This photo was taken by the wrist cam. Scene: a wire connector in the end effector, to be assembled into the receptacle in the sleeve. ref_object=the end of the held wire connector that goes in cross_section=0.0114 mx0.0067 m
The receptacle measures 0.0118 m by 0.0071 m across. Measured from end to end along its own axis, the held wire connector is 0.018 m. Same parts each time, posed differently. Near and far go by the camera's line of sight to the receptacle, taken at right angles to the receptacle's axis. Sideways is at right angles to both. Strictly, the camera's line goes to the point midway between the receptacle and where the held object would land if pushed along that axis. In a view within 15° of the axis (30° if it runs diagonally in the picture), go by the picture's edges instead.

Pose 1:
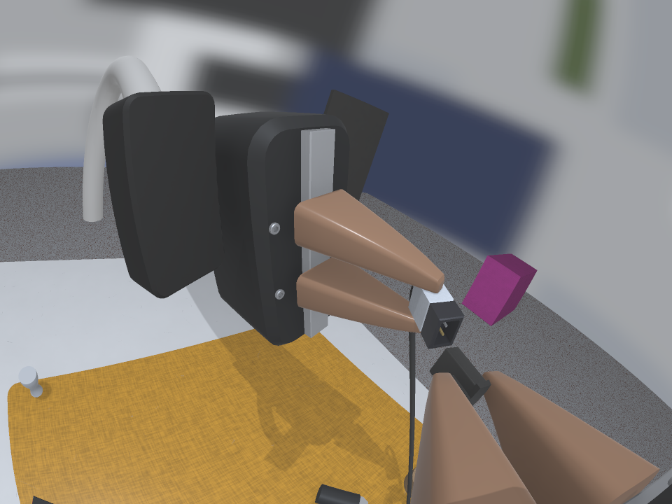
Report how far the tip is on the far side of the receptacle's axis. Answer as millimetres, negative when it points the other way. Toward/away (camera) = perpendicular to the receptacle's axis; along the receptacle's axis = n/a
3.3
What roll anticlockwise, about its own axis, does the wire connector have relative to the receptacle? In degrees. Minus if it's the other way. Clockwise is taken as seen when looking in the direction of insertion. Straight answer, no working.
-19
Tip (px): (443, 358)
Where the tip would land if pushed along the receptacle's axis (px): (436, 345)
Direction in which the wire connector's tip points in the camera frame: [-0.33, -0.49, 0.81]

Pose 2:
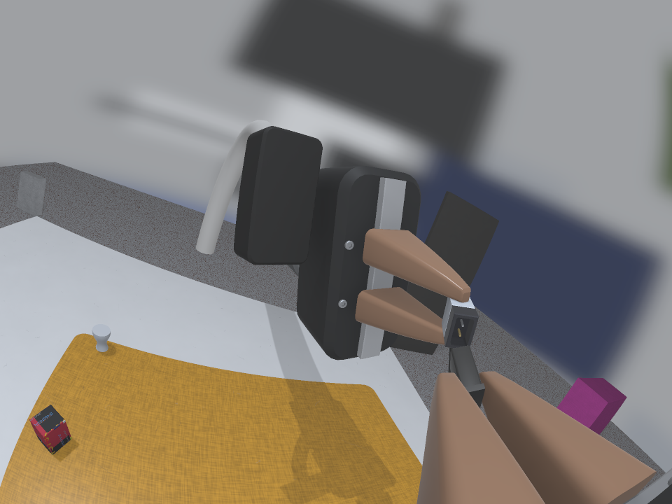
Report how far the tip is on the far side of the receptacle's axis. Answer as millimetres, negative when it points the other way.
2.5
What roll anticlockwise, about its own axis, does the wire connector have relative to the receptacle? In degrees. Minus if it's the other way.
17
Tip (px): (459, 356)
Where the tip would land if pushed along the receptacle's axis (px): (455, 340)
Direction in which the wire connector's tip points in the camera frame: [0.08, -0.51, 0.86]

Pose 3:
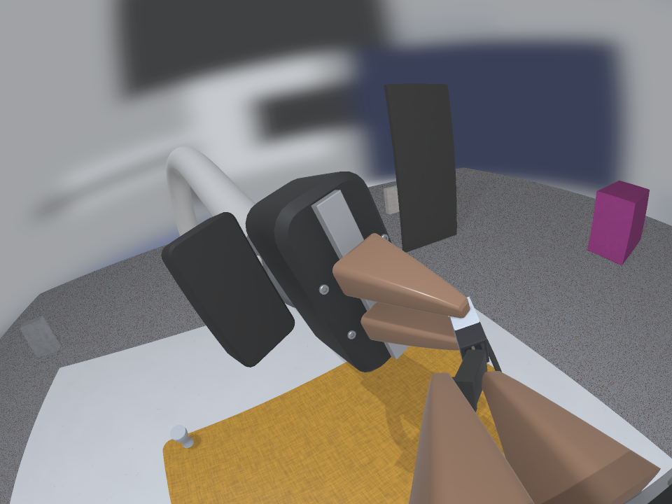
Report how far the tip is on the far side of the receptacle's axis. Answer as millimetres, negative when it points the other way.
-0.1
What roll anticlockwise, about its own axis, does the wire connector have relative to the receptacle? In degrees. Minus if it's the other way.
0
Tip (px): (477, 362)
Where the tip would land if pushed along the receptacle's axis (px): (475, 355)
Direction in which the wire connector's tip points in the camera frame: [0.60, -0.29, 0.74]

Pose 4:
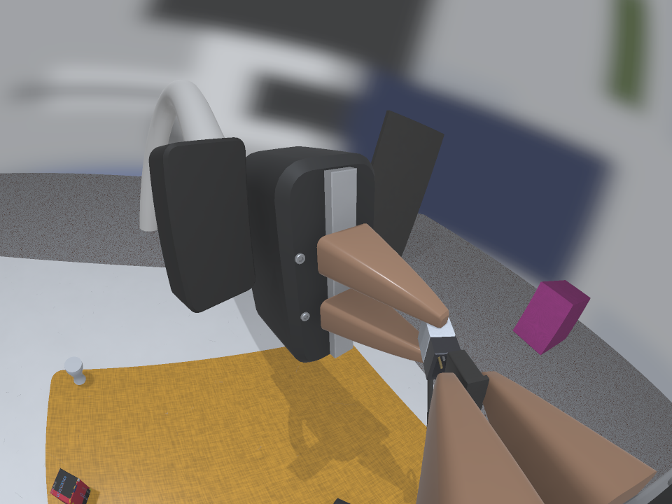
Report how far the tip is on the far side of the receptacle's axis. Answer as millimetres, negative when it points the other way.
-2.0
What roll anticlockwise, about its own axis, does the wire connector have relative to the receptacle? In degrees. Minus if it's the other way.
4
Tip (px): (454, 363)
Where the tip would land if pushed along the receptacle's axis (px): (453, 360)
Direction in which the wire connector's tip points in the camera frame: [-0.02, -0.25, 0.97]

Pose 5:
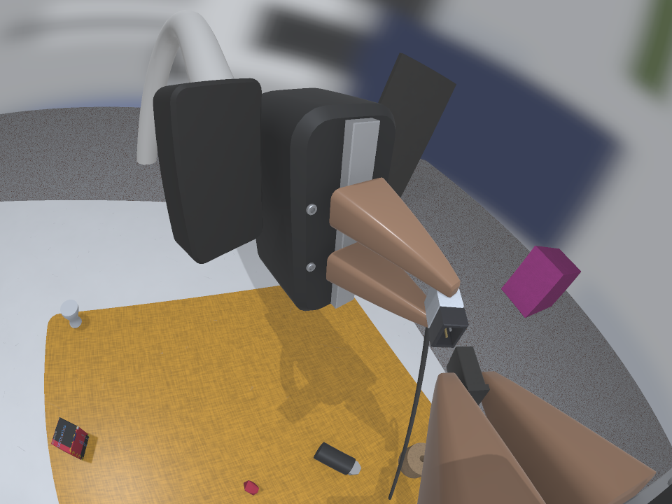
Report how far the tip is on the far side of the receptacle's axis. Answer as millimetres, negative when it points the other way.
-0.7
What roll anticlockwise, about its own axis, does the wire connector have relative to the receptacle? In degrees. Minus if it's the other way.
2
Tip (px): (459, 356)
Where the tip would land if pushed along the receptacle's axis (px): (455, 334)
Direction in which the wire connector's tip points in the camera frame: [0.08, -0.51, 0.86]

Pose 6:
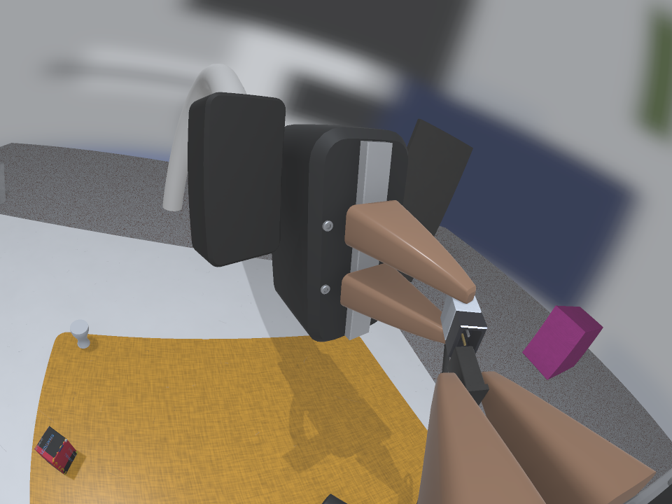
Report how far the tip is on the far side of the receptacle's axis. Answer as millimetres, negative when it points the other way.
3.8
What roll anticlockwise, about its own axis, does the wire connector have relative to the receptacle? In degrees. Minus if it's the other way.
3
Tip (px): (459, 356)
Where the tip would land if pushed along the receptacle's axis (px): (458, 354)
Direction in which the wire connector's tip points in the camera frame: [0.08, -0.51, 0.86]

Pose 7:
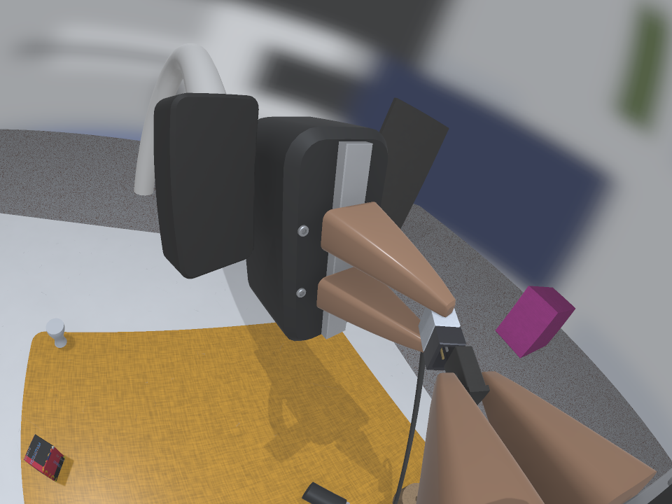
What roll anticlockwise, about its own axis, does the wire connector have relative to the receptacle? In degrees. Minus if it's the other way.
0
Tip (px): (457, 356)
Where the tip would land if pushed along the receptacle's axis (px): (457, 355)
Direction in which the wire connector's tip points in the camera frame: [0.03, -0.54, 0.84]

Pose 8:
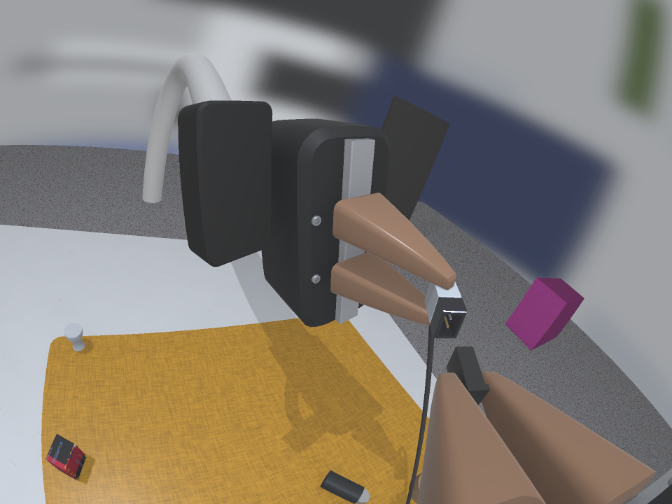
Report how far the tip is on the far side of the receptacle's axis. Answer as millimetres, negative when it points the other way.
0.0
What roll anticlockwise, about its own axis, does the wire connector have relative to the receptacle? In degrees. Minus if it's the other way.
0
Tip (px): (459, 356)
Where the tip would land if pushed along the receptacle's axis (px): (450, 326)
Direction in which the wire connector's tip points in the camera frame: [0.08, -0.51, 0.86]
